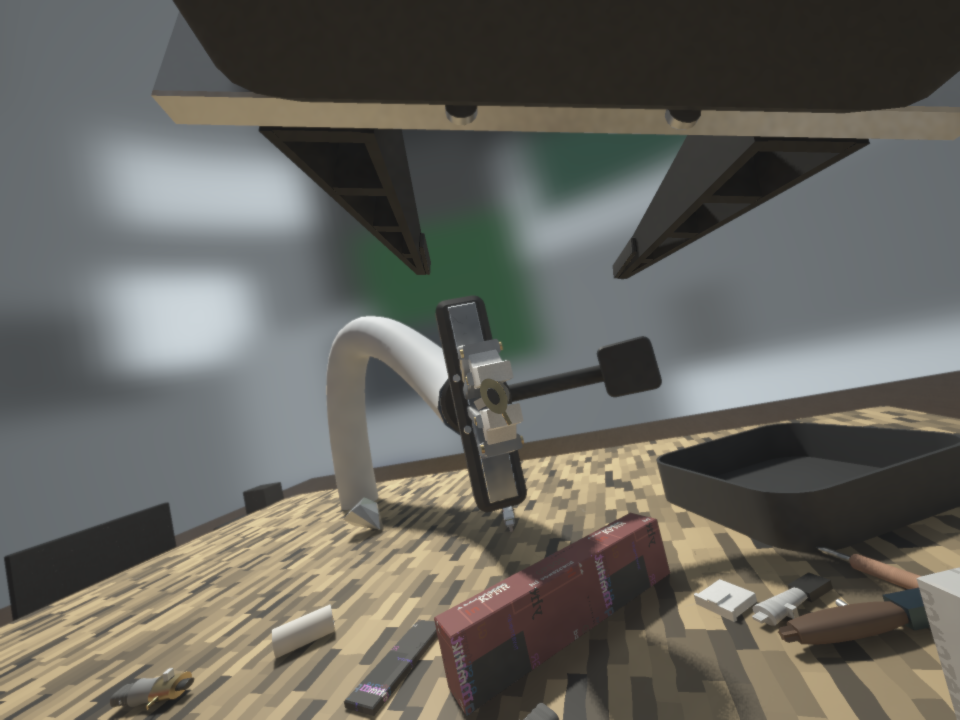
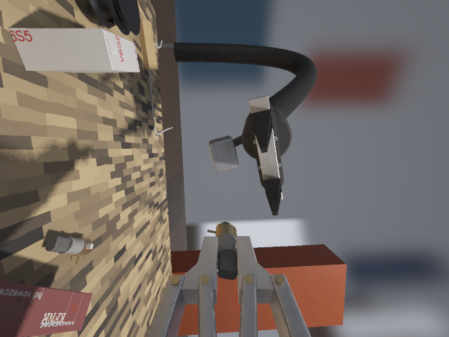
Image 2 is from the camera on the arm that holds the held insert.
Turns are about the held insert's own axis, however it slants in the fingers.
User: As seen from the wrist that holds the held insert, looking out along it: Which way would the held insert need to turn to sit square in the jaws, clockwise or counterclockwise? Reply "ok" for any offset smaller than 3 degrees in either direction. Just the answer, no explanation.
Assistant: counterclockwise
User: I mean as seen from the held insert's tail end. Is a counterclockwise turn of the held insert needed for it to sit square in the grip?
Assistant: yes
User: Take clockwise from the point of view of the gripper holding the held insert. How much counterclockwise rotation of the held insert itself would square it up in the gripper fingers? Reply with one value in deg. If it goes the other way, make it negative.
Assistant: +16
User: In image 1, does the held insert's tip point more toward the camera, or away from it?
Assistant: toward
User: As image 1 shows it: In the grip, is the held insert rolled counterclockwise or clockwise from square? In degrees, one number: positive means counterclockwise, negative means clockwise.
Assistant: +16
